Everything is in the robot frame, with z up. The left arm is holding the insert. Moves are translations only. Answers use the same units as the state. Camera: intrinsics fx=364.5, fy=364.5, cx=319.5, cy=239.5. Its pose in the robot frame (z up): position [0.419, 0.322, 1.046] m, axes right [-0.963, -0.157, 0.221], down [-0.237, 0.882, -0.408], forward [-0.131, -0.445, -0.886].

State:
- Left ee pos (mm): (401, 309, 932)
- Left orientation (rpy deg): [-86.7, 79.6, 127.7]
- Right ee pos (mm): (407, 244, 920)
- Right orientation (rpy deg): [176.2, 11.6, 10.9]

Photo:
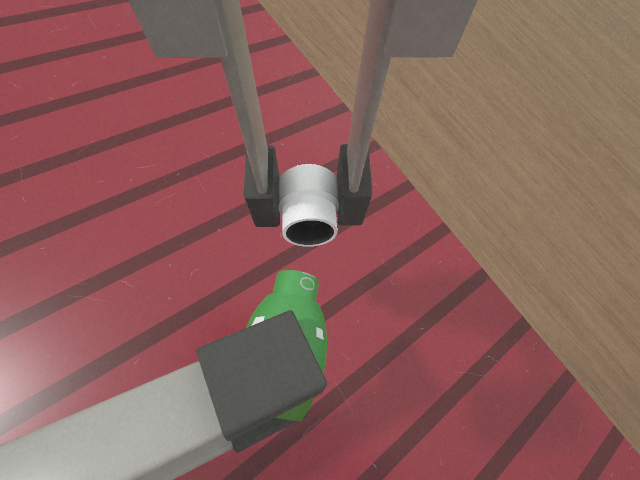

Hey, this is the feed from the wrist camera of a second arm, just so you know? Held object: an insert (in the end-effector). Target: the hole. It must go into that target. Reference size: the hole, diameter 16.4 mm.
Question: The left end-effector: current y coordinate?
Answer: 309 mm

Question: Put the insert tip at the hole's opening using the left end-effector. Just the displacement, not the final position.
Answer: (-1, -18, -2)
